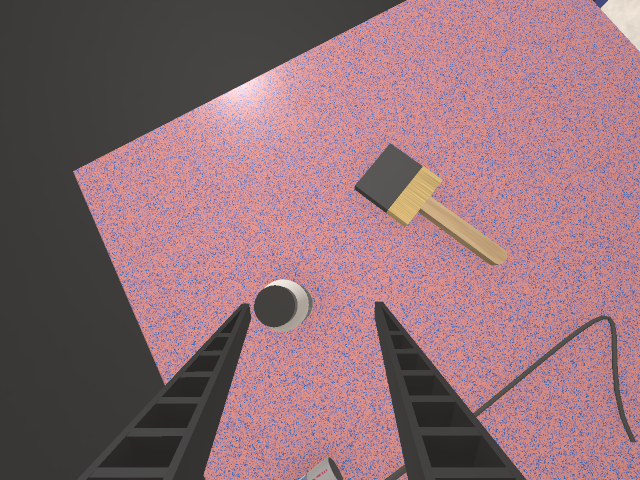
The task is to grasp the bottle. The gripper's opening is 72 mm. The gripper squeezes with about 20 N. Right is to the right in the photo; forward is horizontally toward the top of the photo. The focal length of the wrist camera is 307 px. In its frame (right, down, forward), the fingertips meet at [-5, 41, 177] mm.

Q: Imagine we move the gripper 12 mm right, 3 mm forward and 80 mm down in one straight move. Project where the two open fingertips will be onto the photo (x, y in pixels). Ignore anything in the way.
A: [288, 303] and [375, 302]

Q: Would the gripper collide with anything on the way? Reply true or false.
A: true

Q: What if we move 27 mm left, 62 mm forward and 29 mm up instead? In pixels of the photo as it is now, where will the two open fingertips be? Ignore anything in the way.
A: [191, 192] and [326, 189]

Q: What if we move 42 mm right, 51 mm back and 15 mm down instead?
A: [323, 398] and [445, 398]
